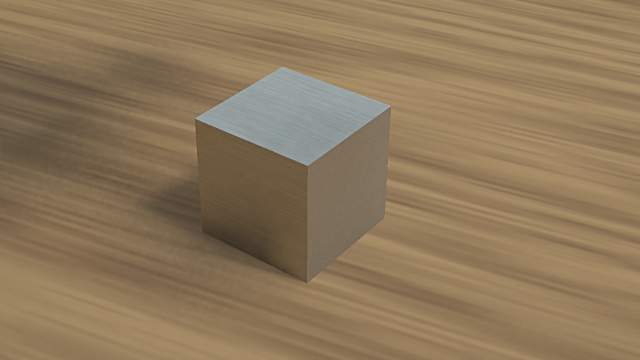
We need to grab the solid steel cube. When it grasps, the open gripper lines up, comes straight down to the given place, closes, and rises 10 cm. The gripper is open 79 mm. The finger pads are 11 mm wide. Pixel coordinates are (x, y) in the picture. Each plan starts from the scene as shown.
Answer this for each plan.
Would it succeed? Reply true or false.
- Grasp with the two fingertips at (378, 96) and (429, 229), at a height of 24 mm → false
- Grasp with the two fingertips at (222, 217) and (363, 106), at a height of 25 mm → true
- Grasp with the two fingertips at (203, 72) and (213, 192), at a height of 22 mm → false
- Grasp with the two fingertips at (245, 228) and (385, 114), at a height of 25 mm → true
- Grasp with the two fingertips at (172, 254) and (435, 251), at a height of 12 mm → false
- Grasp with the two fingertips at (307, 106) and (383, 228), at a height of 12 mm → false
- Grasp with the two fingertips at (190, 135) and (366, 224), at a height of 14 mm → true
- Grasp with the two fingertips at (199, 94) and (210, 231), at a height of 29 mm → false
